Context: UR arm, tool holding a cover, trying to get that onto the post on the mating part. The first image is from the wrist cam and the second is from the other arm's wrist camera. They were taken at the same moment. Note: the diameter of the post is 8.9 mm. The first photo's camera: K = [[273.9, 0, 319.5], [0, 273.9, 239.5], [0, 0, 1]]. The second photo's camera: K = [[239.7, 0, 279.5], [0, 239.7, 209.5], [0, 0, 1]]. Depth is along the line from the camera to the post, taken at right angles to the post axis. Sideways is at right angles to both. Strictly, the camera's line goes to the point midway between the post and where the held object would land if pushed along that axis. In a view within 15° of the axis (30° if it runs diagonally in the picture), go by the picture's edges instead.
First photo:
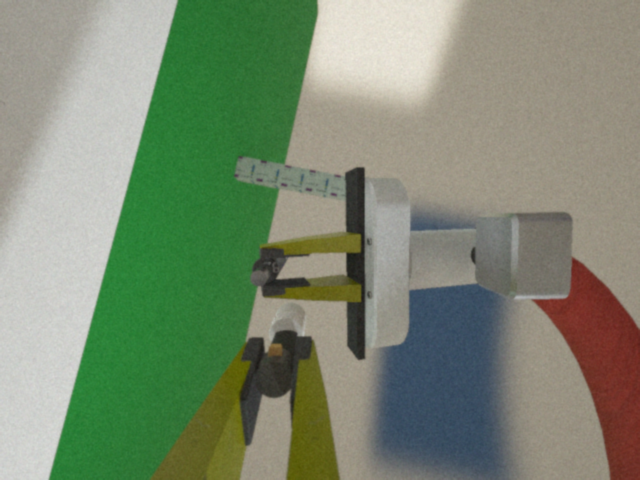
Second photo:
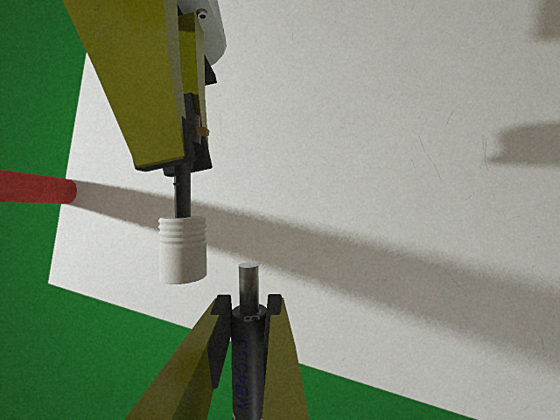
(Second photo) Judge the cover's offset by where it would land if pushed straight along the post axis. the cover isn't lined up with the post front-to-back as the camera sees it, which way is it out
forward, toward the camera

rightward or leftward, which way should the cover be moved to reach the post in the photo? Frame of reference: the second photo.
rightward
